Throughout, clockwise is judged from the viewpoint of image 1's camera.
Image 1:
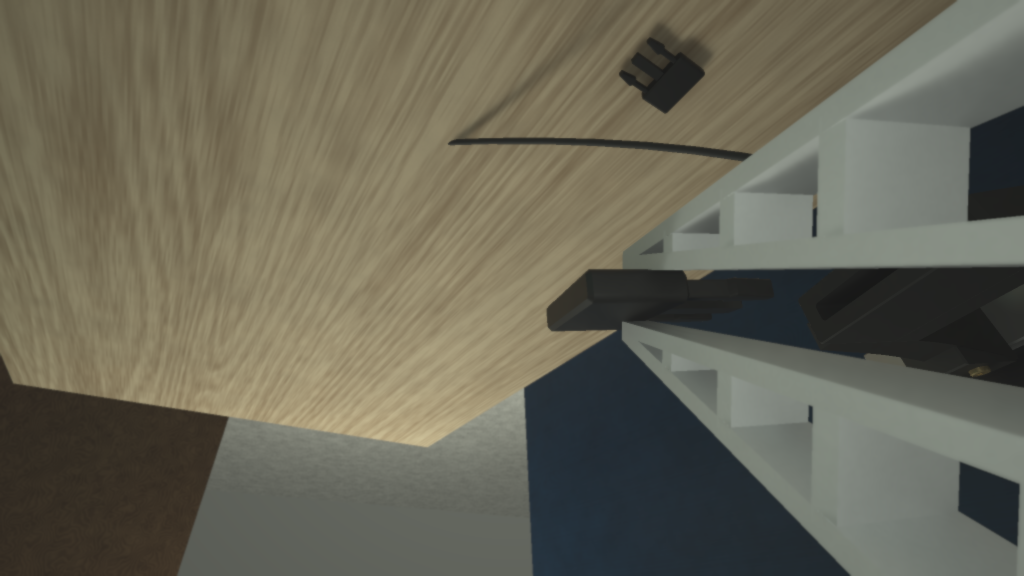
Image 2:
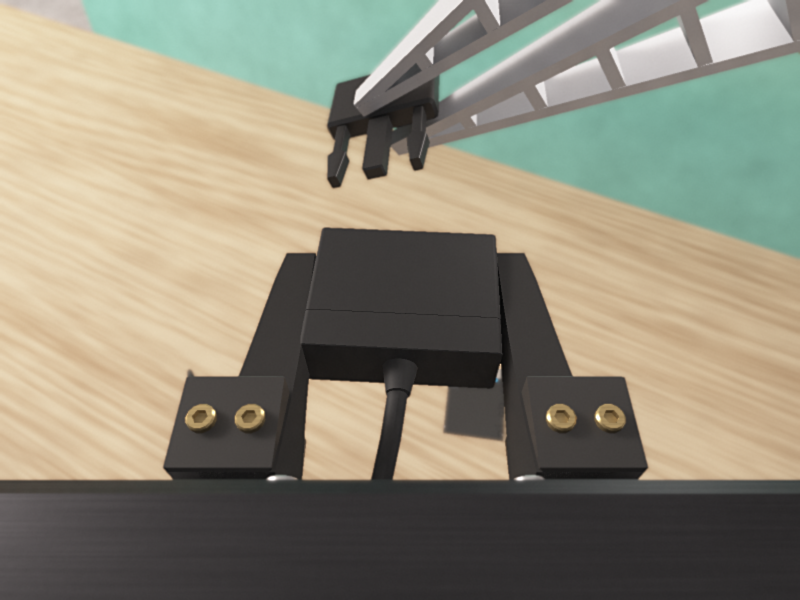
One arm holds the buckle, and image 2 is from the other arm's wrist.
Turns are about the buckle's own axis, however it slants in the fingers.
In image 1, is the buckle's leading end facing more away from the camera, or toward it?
away
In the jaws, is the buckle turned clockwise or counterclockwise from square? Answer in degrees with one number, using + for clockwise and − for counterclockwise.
-18
